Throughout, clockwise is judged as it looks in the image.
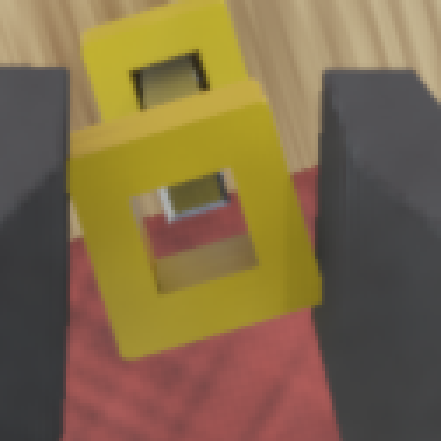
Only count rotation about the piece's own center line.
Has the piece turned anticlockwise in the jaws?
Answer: Yes
